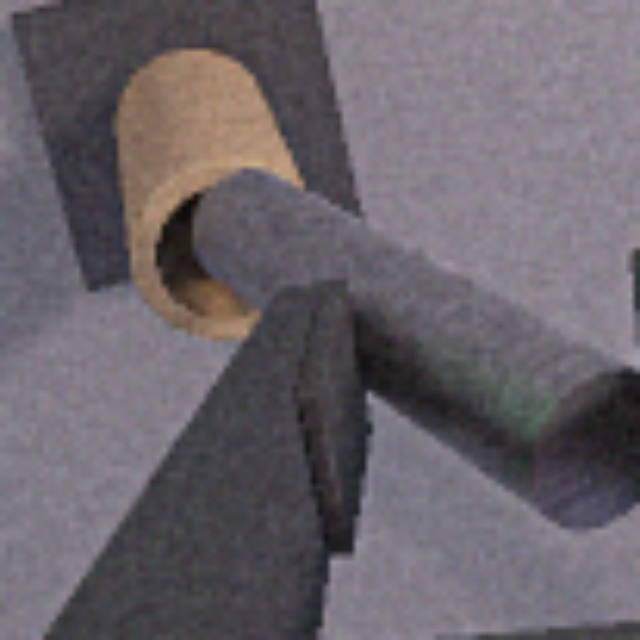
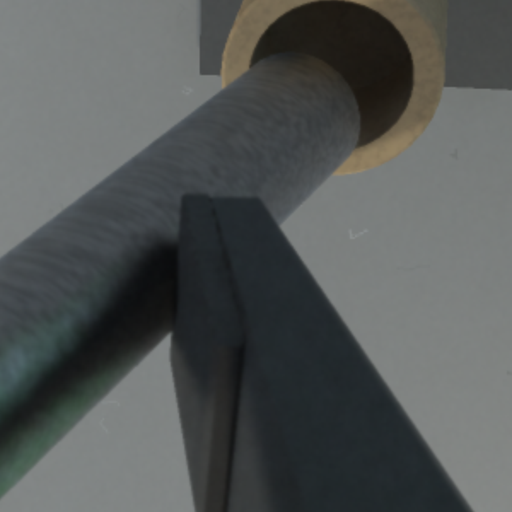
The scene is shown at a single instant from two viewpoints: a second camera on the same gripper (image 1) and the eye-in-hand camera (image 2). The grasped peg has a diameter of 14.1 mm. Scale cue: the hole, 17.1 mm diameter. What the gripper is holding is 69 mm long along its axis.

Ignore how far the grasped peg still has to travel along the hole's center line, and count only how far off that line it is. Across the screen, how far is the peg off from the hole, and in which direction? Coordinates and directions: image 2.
2 mm to the left
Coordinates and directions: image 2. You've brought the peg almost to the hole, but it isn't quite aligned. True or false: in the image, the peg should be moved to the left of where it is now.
False
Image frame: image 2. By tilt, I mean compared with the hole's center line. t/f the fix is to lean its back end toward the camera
true
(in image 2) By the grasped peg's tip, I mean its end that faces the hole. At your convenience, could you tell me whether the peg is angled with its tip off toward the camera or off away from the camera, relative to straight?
Toward
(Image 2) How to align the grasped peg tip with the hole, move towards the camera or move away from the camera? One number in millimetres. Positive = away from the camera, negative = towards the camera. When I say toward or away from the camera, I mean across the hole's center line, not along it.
-4
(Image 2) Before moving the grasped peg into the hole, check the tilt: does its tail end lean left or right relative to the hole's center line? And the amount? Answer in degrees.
left, 18°
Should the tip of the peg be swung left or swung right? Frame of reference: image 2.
It should be swung left.
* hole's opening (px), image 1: (227, 253)
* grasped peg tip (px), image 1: (247, 227)
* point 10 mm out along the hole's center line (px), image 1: (236, 285)
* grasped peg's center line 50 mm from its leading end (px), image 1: (479, 373)
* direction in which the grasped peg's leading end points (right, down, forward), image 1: [-0.55, -0.23, 0.80]
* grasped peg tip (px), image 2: (296, 116)
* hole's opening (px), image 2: (329, 78)
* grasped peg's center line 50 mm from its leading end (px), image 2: (39, 338)
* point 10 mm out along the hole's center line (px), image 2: (321, 116)
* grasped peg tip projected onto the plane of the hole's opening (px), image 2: (298, 107)
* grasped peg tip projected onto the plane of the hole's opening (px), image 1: (245, 220)
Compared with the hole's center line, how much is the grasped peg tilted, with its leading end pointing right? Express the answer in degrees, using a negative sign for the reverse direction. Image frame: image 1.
-18
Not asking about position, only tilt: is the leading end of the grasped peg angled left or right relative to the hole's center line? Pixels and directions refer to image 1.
left
